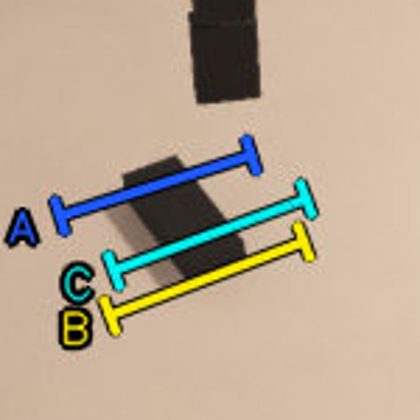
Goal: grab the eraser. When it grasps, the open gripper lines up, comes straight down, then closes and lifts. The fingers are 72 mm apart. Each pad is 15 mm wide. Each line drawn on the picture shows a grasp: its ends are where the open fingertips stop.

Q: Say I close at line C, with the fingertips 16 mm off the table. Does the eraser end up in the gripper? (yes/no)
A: no
